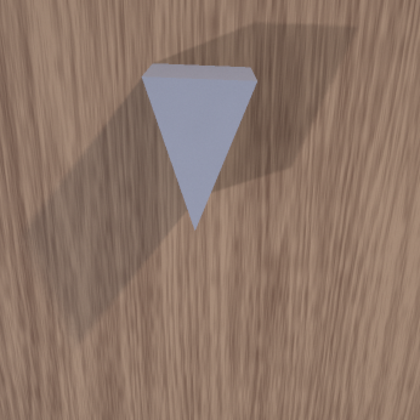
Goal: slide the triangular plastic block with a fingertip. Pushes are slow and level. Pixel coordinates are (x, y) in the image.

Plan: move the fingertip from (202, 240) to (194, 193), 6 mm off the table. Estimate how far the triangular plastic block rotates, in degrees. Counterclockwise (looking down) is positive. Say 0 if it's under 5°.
0
